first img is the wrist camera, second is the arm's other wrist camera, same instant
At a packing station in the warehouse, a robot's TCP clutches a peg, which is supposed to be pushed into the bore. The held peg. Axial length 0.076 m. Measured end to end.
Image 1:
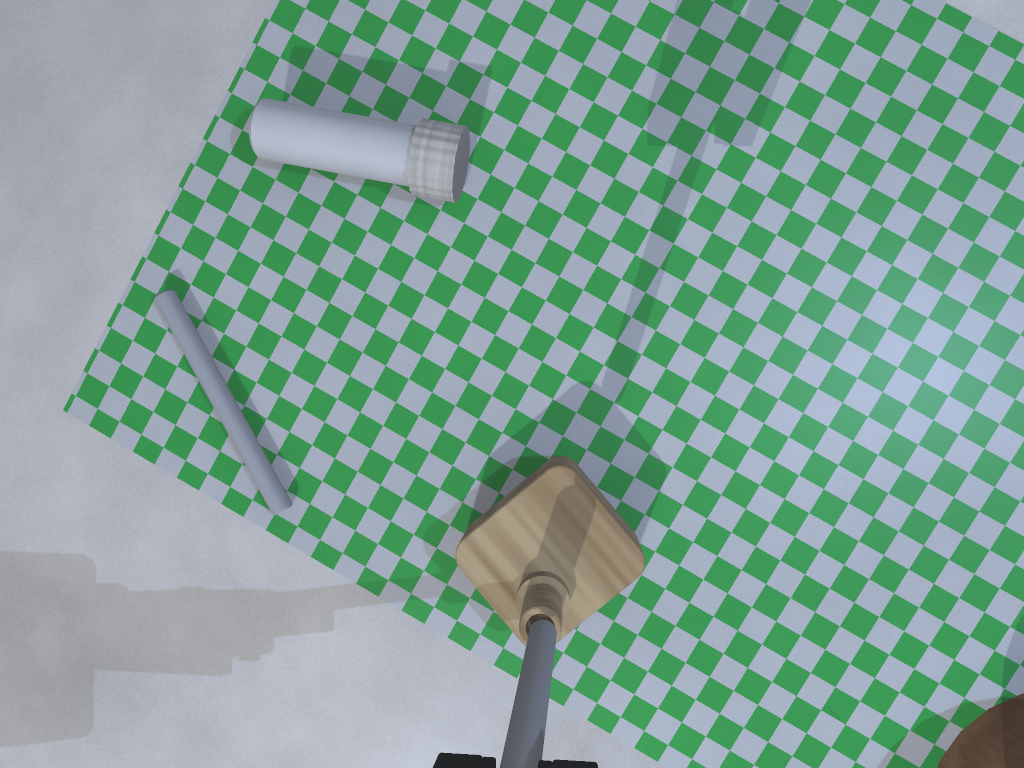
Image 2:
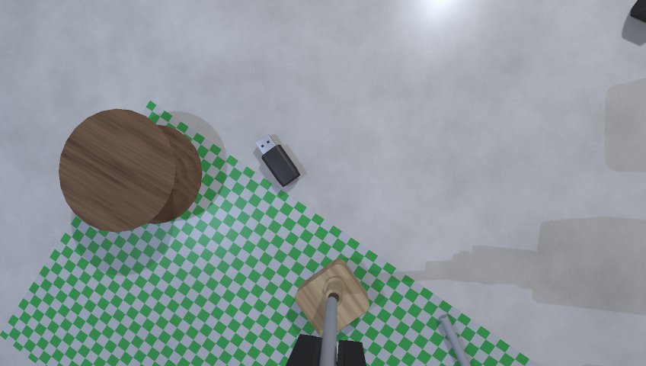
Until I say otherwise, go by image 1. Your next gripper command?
Move the peg 0.8 mm to the left and 0.8 mm further from the camera. Then push it straight in.
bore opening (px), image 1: (540, 628)
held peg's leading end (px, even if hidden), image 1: (543, 632)
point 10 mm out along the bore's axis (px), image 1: (538, 644)
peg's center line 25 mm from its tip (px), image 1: (535, 680)
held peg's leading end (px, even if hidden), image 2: (331, 301)
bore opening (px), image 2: (333, 298)
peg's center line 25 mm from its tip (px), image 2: (330, 319)
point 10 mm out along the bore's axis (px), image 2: (332, 304)
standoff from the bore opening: 4.4 mm
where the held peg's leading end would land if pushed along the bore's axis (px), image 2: (332, 299)
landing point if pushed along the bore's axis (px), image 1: (543, 625)
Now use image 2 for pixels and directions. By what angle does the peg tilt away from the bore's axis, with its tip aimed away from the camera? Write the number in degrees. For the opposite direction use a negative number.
+1.1
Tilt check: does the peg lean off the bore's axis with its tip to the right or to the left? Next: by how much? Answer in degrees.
1.9 degrees left
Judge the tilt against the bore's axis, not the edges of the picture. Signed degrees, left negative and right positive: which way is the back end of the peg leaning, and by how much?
+1.9°
